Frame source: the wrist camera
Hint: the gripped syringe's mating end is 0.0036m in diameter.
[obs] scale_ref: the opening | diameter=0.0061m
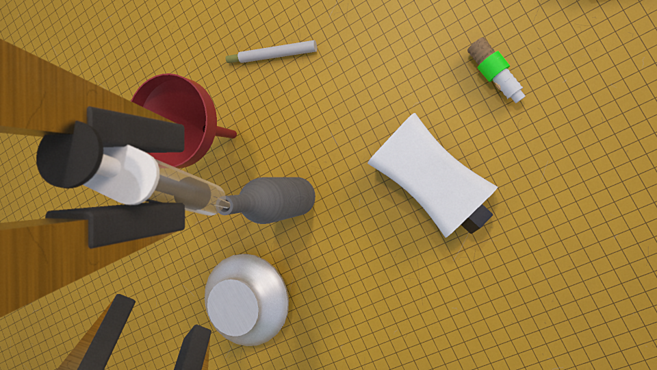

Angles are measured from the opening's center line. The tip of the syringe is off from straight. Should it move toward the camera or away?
toward

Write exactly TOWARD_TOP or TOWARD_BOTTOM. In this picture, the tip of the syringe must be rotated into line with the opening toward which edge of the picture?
TOWARD_TOP

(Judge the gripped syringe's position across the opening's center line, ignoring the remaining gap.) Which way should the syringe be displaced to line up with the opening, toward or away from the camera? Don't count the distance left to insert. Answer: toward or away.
away

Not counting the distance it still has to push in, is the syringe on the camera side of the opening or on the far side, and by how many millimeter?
On the camera side, 10.6 mm.

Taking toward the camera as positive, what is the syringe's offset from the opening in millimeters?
10.6 mm
